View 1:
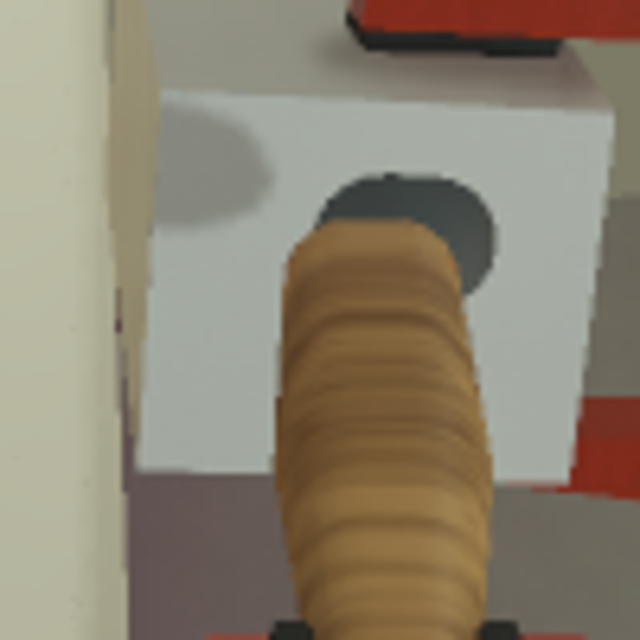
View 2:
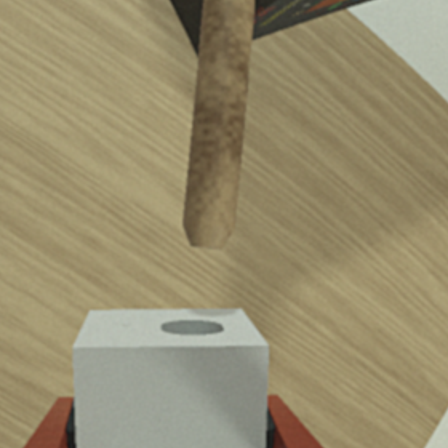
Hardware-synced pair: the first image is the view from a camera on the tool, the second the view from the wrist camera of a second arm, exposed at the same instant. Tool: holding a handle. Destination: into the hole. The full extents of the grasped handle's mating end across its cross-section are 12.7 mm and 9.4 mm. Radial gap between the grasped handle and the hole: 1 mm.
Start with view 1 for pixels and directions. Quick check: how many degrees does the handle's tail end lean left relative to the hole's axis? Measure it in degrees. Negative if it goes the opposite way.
3

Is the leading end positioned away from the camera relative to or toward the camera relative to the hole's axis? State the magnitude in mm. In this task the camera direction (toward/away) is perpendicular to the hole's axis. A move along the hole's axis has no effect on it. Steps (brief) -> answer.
View 1: leading end at (370, 269), hole at (404, 243)
View 2: leading end at (206, 248), hole at (192, 327)
Let g be the gap along the axis, d the offset away from view 1's camera, and s the offset to the right in view 1
s ≈ -3.1 mm
In view 1 it looks 0.9 mm out along the axis: 0.37 g + 0.93 d + 0.02 s = 0.9
In view 2 it looks 14.8 mm out along the axis: 0.98 g - 0.09 d - 0.17 s = 14.8
Solving: g = 14.1 mm, d = -4.6 mm
So: toward, 4.6 mm

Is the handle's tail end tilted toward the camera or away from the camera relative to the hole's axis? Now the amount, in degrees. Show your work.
If it were straight, the handle would be seen about 22° from end-on
It's seen about 14° from end-on
Its tail end leans 22 - 14 = 8° toward the camera, so its leading end points away from the camera
So: toward, 8°

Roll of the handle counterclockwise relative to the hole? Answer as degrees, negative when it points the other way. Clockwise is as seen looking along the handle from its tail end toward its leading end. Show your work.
Across its leading end, its midline runs from (319, 269) to (421, 269)
Matched to the hole, that would run from (319, 266) to (421, 273)
So it's rolled about 4° counterclockwise
So: 4
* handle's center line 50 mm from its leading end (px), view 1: (383, 479)
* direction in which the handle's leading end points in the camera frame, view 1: [0.00, -0.37, 0.93]
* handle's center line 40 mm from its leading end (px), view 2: (225, 45)
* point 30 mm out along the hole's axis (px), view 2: (191, 163)
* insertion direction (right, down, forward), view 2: [0.01, 0.96, 0.27]
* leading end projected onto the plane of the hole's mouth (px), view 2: (205, 322)
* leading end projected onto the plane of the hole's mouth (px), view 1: (348, 206)
